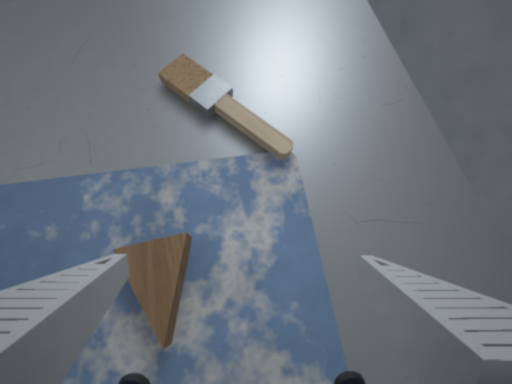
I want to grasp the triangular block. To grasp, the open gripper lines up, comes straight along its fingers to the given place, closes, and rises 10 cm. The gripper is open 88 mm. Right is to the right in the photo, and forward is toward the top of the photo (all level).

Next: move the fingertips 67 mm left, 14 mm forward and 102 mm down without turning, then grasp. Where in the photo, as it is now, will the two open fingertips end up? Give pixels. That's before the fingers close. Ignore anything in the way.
(96, 258) and (214, 258)

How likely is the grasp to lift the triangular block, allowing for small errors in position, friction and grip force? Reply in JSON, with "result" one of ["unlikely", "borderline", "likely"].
{"result": "borderline"}

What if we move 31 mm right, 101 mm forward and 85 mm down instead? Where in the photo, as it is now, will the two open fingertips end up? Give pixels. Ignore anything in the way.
(230, 147) and (337, 149)

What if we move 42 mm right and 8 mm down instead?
(239, 267) and (448, 268)

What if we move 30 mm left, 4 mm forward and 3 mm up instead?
(43, 253) and (282, 254)

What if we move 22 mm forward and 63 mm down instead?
(175, 239) and (314, 240)

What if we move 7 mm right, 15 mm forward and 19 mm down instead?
(166, 236) and (353, 238)

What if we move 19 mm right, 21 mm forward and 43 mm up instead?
(147, 165) and (481, 171)

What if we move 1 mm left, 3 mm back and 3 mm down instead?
(127, 272) and (354, 273)
